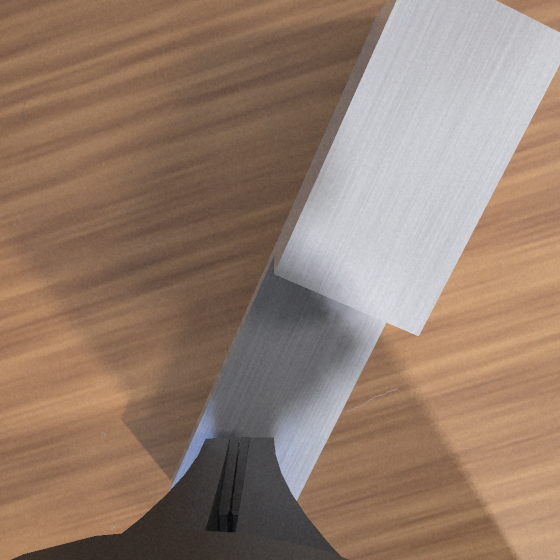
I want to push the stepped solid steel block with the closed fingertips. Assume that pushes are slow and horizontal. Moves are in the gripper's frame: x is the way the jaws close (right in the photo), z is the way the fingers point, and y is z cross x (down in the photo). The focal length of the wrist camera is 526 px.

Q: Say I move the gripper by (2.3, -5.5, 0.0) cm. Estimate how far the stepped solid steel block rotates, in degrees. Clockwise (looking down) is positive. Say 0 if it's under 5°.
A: 0
